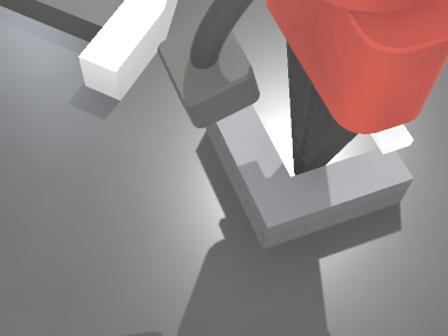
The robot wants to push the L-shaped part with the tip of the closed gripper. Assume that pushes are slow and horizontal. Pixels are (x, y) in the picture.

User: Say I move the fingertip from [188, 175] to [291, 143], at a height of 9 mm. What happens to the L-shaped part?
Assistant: It slides, and turns clockwise by about 35° (seen from above).
